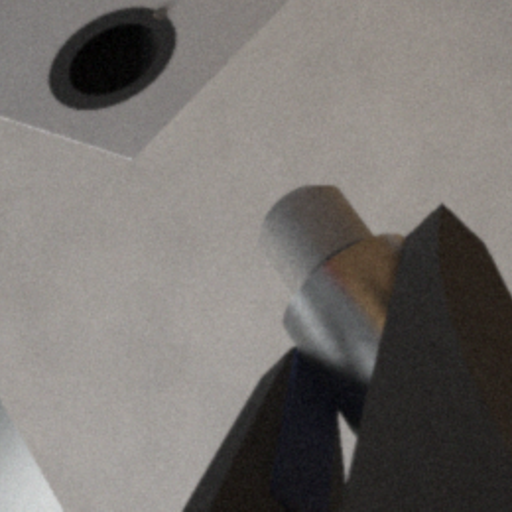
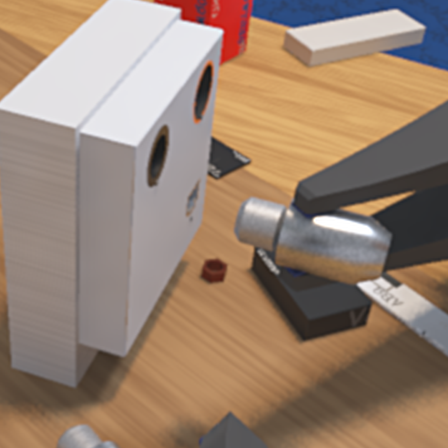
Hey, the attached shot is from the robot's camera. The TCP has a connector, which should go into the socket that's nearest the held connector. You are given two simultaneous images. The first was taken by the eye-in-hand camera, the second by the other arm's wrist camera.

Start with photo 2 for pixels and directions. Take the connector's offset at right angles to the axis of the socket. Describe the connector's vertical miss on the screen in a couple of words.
Too far down
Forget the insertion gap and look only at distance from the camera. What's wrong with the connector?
Too close to the camera.
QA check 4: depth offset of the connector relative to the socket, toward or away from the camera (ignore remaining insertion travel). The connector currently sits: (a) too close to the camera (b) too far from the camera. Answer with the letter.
a
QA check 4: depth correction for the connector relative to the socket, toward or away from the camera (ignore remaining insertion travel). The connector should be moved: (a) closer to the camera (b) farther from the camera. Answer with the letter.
b
